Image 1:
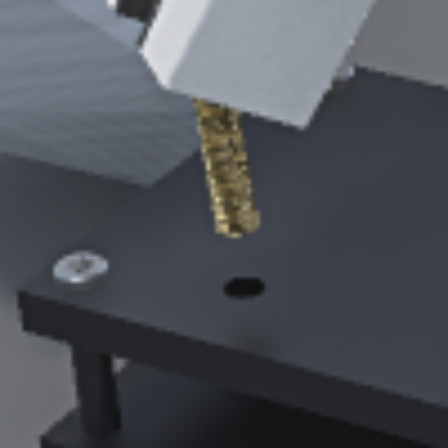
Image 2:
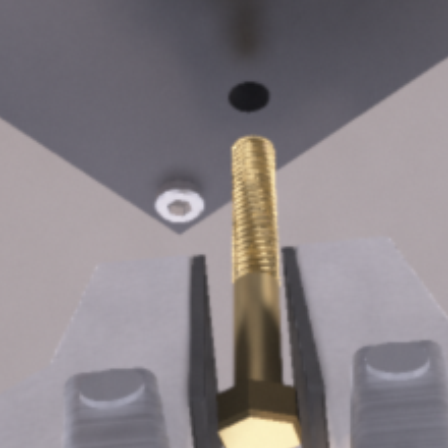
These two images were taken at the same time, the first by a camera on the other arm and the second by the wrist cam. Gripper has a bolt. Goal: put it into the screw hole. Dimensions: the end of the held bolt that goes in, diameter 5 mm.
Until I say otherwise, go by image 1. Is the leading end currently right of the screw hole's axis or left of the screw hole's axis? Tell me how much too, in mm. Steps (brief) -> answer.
Leading end at (237, 226), screw hole at (244, 287)
Gap along the axis ≈ 8.7 mm
Pushed straight in, it lands at (243, 288)
Its miss has a component of 0.7 px left
Scale that way ≈ 8.4 px/mm
Offset = 0.7 / 8.4 = 0.1 mm
Final answer: 0.1 mm left
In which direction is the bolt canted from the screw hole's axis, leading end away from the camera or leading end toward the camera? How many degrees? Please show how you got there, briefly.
Leading end at (237, 226)
10 mm back along its center line: (224, 153)
If it were straight, that would be at (230, 153)
The difference has a component of 0.8 px away from the camera
At about 4.07 px/mm, that's 0.8 / 4.07 = 0.2 mm
Its back end leans asin(0.2 / 10) = 1° that way, so its leading end points toward the camera
Final answer: 1° toward
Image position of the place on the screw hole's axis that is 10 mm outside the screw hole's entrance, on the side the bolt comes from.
(237, 217)
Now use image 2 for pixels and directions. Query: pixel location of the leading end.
(253, 148)
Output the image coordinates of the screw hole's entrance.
(249, 97)
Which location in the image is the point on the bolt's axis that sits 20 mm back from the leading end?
(256, 298)
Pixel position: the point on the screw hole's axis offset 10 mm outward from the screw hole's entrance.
(253, 156)
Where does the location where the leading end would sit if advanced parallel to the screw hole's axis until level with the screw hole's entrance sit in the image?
(249, 97)
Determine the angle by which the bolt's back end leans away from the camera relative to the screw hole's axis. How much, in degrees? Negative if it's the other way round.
3
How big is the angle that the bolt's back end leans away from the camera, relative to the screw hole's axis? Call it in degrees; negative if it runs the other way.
3
